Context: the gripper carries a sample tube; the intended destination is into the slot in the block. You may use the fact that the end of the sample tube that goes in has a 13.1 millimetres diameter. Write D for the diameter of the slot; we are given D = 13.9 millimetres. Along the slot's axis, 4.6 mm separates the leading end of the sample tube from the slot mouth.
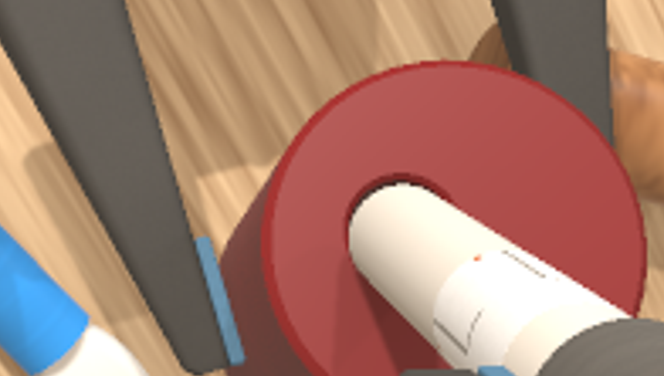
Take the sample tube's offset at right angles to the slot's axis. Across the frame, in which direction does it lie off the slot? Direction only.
left
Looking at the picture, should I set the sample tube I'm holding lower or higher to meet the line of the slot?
higher
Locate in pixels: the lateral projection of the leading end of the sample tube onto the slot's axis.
(411, 224)
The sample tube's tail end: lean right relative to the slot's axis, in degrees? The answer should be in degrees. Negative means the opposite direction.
-1
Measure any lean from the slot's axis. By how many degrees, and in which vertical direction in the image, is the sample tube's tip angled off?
20° up
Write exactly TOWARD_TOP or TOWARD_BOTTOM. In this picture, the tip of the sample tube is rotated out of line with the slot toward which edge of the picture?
TOWARD_TOP
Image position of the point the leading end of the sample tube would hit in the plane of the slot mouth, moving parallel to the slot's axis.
(391, 243)
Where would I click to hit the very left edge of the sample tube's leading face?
(352, 235)
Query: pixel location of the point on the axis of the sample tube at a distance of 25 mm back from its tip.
(444, 271)
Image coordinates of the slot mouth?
(403, 231)
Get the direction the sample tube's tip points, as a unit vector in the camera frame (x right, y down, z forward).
[0.01, -0.20, 0.98]
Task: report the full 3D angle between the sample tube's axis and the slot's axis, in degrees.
20
